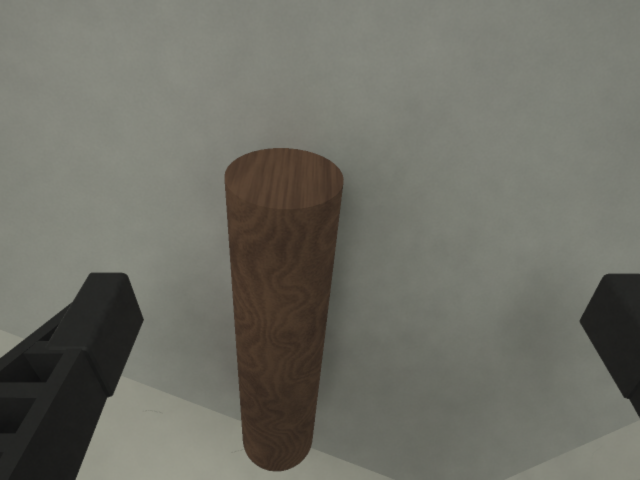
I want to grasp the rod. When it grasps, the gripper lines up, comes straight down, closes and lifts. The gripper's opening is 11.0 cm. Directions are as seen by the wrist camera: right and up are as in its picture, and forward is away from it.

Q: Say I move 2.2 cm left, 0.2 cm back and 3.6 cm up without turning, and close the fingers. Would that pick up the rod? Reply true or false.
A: false

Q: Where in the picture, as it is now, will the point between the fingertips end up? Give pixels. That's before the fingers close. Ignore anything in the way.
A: [273, 150]

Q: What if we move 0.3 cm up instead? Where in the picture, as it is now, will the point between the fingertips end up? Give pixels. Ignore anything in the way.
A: [362, 287]

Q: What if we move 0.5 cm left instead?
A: [343, 298]

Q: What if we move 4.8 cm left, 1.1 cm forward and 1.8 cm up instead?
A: [181, 224]

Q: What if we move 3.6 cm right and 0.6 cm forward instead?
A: [501, 295]

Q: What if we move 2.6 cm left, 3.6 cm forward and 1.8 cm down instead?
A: [273, 338]

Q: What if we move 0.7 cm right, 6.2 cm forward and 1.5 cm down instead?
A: [365, 315]

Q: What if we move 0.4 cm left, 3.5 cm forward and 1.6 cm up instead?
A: [340, 232]
